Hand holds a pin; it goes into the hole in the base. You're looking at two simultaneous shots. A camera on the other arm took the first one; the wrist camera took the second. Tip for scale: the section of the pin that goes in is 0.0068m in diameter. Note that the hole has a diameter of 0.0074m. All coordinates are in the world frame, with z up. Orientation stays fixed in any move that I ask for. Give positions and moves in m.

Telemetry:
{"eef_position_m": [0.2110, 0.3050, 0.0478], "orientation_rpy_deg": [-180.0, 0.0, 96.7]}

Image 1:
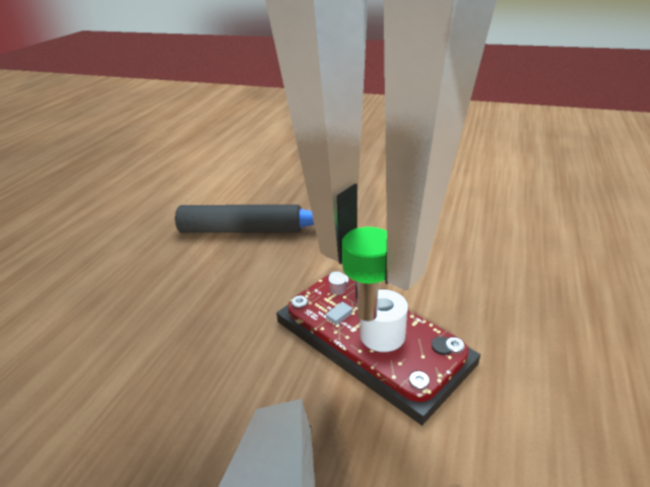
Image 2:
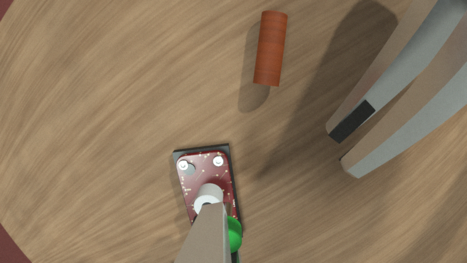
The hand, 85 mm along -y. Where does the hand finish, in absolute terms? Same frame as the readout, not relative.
[0.2110, 0.2200, 0.0478]
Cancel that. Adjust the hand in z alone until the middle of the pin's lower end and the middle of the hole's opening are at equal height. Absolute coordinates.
[0.2110, 0.3050, 0.0442]
